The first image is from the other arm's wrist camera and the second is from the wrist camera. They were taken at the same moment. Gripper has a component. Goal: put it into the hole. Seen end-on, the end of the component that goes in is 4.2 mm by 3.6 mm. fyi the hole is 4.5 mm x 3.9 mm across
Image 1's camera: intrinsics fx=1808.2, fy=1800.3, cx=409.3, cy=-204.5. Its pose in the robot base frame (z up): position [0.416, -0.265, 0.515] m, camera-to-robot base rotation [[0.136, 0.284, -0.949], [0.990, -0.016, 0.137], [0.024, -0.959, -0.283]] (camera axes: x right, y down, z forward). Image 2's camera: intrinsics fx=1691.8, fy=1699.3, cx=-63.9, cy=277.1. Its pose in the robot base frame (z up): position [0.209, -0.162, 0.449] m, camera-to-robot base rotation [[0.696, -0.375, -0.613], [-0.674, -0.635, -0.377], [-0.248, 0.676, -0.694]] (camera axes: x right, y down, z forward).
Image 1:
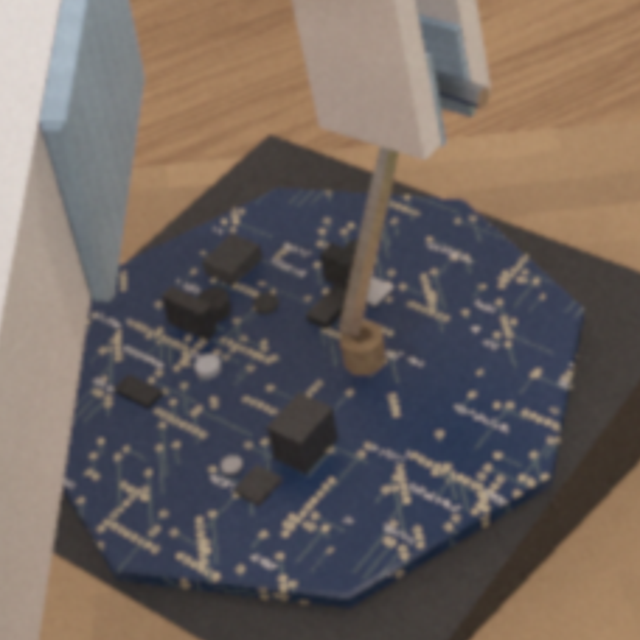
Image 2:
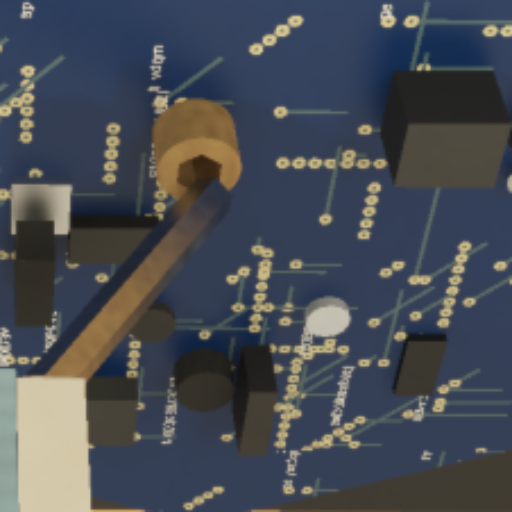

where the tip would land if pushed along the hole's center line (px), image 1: [349, 336]
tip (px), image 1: [349, 332]
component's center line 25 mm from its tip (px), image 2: [70, 361]
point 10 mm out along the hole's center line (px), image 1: [354, 292]
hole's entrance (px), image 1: [361, 334]
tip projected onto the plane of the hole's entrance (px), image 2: [213, 185]
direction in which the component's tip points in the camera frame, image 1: [-0.22, 0.98, -0.02]
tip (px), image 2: [214, 193]
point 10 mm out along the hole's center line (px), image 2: [209, 248]

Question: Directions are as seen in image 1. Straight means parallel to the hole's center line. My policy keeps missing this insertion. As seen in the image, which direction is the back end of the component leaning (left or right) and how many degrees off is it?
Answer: Right, 22 degrees
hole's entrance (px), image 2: [199, 173]

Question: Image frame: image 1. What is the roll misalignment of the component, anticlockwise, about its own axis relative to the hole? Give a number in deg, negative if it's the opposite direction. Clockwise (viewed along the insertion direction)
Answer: 0
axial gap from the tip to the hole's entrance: 1.0 mm
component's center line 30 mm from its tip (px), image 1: [385, 169]

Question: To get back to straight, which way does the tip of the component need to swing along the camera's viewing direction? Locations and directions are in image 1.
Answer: Away from the camera

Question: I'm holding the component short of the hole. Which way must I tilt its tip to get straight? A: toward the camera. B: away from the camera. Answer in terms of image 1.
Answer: B
